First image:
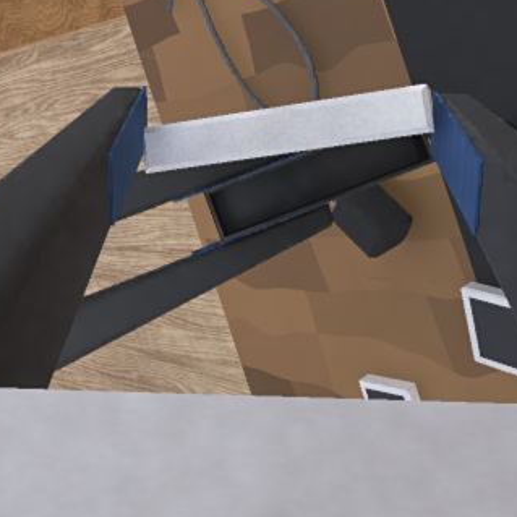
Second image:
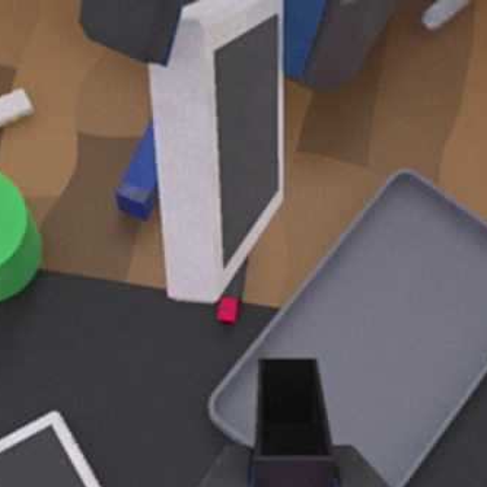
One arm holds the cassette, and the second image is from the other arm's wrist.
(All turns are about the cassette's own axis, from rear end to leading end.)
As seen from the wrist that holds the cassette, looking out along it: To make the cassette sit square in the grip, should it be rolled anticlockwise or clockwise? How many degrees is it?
clockwise, 10 degrees
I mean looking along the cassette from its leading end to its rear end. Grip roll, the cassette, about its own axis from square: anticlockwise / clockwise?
clockwise
